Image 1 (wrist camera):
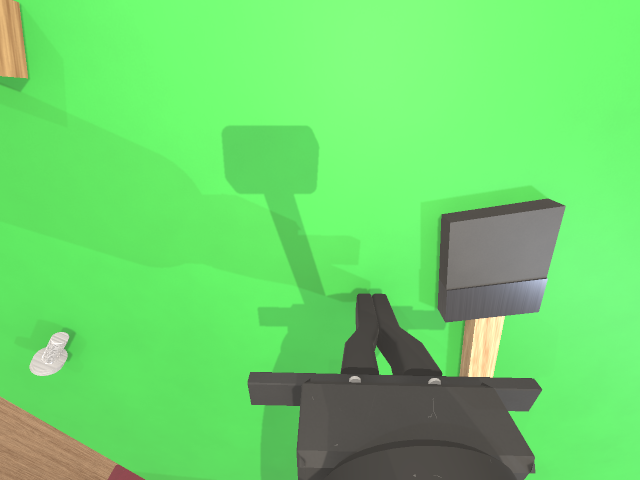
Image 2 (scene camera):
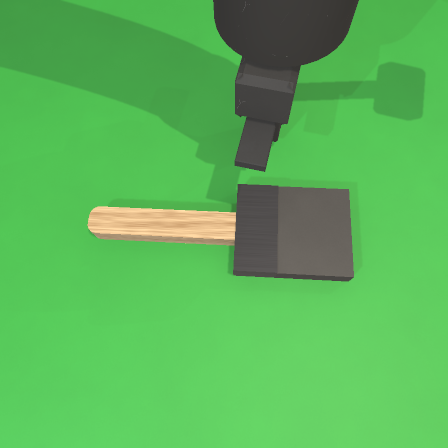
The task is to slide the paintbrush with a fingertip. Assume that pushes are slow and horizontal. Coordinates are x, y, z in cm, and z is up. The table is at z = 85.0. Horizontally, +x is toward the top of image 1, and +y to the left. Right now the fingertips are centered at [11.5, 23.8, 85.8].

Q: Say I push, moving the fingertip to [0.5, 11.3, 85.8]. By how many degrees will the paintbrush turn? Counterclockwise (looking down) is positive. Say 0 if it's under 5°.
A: 16
